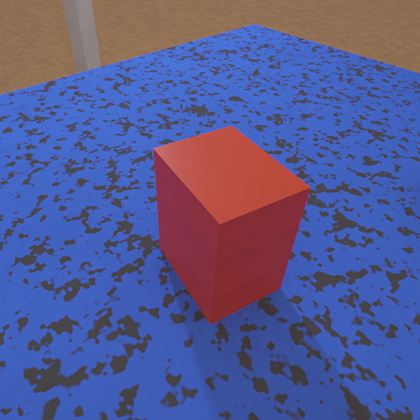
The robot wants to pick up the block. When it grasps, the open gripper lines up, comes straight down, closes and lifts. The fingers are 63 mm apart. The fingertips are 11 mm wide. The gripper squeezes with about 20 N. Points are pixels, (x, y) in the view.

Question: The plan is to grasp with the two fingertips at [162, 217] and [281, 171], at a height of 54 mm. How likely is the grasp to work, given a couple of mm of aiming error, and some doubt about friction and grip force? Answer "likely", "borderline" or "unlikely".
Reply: likely
